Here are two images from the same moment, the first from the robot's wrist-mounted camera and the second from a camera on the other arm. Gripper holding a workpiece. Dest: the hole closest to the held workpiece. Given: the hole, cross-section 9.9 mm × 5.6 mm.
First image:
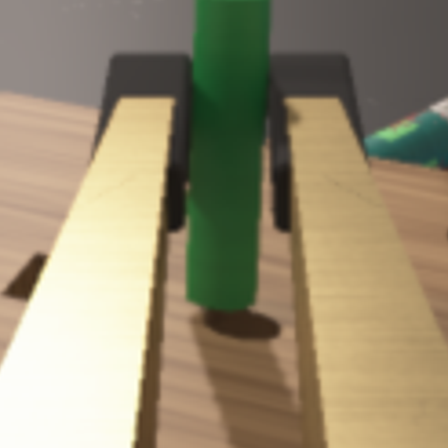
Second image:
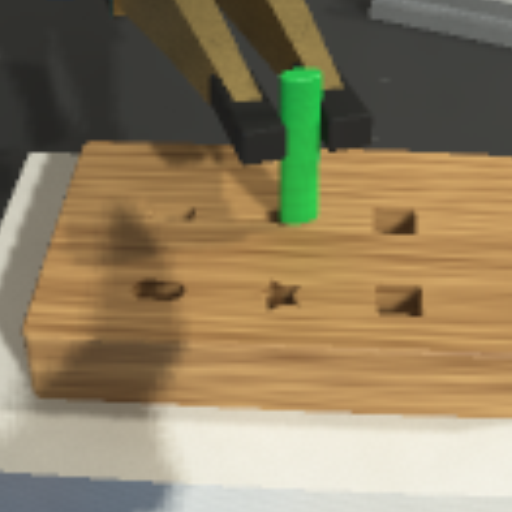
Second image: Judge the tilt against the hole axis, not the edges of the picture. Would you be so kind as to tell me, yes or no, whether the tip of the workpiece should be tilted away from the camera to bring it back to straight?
No

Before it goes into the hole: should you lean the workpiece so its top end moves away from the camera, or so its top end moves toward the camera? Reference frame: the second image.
away

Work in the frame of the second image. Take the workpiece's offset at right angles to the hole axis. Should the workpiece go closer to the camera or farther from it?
Farther

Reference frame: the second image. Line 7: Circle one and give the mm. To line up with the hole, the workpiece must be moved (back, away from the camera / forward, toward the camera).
Back, away from the camera, 1.9 mm

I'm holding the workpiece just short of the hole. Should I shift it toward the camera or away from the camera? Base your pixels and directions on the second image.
I should shift it away from the camera.

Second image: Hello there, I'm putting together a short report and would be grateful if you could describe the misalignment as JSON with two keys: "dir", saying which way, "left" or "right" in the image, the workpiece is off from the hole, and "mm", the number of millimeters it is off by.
{"dir": "right", "mm": 3.2}

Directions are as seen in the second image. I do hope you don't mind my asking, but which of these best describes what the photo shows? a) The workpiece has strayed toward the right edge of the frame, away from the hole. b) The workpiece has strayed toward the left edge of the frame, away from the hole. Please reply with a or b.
a

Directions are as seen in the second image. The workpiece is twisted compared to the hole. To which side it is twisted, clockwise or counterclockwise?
Counterclockwise
